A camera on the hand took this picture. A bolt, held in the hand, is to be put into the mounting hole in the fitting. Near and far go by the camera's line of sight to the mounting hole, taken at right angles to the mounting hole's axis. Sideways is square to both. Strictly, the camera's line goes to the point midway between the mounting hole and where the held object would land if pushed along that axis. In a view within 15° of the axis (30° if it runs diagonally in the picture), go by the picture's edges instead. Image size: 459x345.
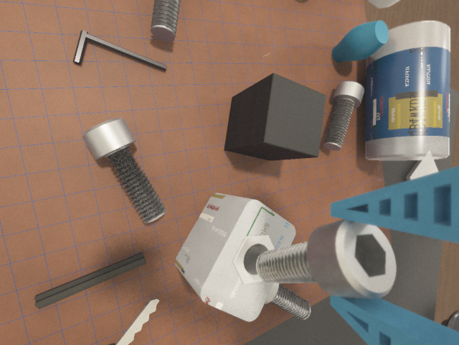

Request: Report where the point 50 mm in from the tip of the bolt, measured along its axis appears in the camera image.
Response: (341, 258)
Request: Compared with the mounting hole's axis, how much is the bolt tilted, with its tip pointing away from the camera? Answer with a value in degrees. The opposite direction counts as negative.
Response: 14
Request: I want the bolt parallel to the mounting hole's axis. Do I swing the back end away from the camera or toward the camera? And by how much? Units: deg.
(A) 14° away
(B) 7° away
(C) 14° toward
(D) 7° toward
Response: A
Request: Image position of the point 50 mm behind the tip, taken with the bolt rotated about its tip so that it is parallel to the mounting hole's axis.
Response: (354, 315)
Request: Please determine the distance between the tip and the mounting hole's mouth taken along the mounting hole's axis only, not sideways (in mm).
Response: 12.1 mm
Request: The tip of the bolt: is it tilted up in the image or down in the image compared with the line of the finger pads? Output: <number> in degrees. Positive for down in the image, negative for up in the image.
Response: 22
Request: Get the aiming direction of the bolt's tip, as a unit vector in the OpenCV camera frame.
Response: [-0.39, 0.38, 0.84]
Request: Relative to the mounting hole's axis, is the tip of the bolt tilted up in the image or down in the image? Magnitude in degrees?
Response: down, 18°
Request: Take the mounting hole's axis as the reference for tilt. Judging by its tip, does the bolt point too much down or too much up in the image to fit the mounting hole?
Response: down
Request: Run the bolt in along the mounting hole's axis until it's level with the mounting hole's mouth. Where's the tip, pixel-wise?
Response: (255, 259)
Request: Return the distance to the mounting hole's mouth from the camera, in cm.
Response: 15.1 cm
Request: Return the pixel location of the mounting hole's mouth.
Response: (257, 259)
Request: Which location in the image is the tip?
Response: (268, 266)
